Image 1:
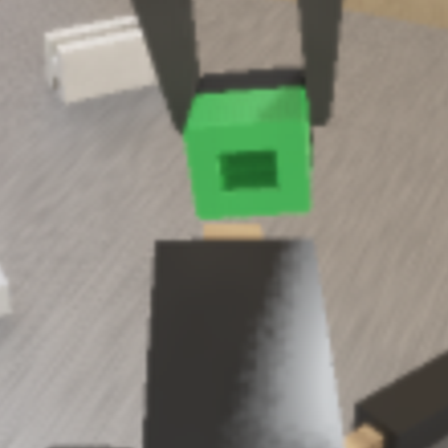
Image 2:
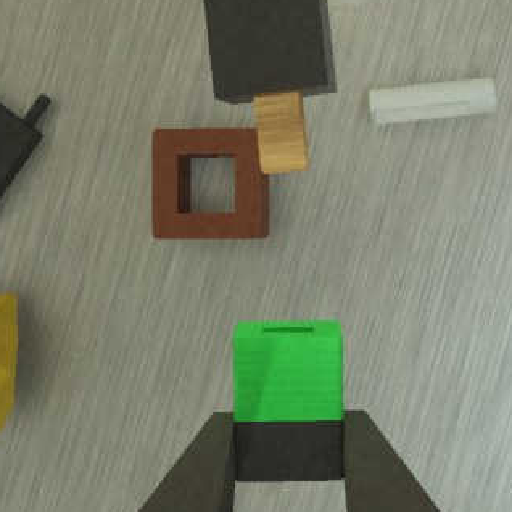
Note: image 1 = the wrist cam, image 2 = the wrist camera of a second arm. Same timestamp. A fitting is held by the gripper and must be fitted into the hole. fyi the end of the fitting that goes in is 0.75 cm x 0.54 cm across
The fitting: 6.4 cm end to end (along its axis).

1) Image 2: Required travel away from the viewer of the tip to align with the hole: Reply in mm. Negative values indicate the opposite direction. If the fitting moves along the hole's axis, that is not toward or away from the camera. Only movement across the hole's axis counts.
3.0
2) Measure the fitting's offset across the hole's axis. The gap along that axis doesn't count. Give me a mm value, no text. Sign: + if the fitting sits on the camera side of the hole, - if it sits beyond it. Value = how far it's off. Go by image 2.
3.0
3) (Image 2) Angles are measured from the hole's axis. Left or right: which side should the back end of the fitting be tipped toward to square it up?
Right
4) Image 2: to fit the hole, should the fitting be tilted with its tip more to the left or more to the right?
left
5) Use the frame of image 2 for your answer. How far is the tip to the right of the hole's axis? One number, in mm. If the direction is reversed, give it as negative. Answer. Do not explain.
0.0
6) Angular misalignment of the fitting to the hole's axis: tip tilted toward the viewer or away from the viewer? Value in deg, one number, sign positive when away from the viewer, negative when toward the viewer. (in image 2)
-2
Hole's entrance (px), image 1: (248, 171)
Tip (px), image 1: (231, 239)
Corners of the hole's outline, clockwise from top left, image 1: (217, 154), (274, 150), (278, 187), (223, 191)
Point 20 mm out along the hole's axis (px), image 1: (238, 233)
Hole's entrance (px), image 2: (288, 328)
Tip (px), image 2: (286, 172)
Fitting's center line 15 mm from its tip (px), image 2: (276, 82)
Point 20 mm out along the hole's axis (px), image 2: (286, 212)
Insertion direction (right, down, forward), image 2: [0.01, 1.00, 0.05]
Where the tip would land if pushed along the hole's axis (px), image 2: (288, 331)
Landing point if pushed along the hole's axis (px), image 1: (245, 153)
